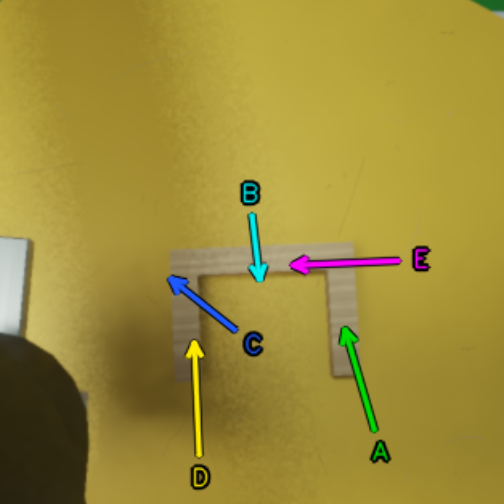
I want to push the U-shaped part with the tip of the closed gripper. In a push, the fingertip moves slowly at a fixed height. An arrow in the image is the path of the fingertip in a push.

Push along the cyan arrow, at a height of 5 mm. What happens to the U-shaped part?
It slides along with almost no turn.
